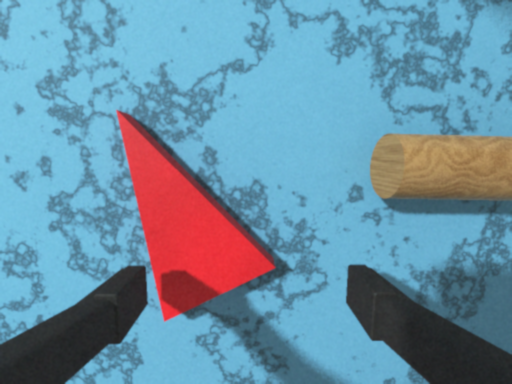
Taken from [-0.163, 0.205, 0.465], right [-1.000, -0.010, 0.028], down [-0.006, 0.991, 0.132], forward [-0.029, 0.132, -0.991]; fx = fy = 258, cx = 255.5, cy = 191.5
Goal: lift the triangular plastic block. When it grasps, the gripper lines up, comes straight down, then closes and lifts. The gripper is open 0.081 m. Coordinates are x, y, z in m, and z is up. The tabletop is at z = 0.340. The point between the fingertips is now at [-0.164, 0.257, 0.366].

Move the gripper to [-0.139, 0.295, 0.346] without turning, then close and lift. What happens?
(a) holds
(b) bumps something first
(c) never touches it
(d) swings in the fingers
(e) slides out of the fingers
c
